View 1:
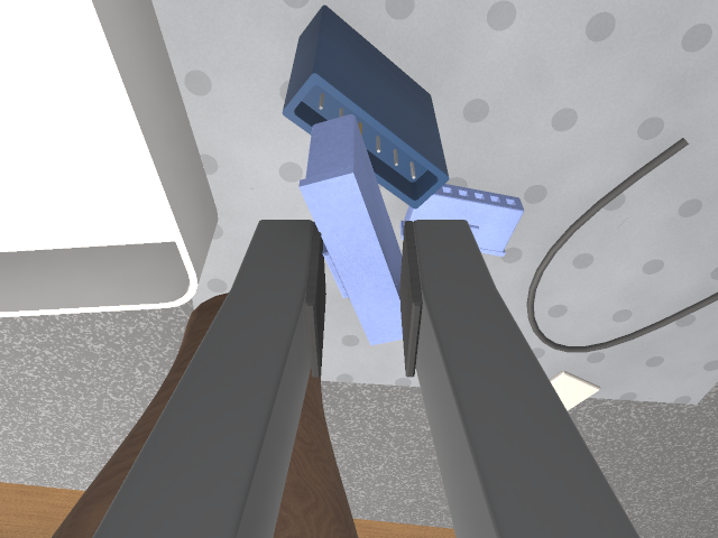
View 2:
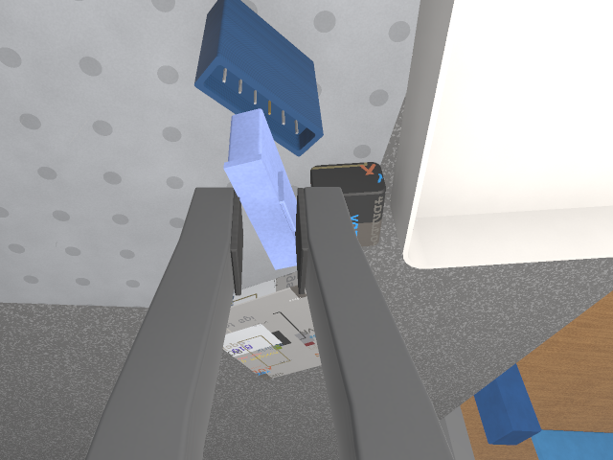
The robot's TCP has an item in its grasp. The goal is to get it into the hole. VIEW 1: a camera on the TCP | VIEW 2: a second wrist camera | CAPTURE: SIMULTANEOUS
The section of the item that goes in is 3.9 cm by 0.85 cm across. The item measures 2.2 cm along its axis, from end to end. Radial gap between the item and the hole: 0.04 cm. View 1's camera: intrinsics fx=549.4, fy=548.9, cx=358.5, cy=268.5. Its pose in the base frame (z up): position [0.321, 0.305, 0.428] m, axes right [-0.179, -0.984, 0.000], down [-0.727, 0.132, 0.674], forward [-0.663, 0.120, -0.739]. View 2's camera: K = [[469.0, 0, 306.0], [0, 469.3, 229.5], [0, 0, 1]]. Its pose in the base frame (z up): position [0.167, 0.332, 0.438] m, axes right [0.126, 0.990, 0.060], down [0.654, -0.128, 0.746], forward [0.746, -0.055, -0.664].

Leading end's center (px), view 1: (362, 201)
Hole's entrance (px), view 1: (369, 147)
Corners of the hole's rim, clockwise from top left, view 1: (315, 83), (440, 179), (415, 202), (292, 112)
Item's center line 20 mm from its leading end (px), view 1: (363, 265)
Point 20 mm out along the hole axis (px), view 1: (370, 194)
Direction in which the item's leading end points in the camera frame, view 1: [0.00, -0.67, 0.74]
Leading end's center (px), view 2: (268, 166)
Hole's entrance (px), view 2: (262, 111)
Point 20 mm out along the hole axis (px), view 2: (262, 150)
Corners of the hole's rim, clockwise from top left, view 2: (219, 63), (316, 135), (298, 151), (201, 84)
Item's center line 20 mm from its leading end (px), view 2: (269, 217)
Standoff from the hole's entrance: 25.0 mm
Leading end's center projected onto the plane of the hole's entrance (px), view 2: (268, 116)
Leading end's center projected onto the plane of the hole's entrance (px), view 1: (362, 141)
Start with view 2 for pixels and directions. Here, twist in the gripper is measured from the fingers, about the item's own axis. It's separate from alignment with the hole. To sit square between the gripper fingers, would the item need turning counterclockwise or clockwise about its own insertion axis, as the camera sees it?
Clockwise
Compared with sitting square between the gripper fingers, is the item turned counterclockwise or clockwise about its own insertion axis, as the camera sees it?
Counterclockwise
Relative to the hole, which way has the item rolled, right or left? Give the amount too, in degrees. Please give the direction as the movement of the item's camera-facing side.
Right, 33.2°
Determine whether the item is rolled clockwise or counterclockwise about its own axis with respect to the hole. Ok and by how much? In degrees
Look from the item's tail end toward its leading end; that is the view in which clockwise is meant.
Clockwise, 33.2°
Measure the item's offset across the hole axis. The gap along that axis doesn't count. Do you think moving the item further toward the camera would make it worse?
No
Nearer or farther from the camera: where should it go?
nearer
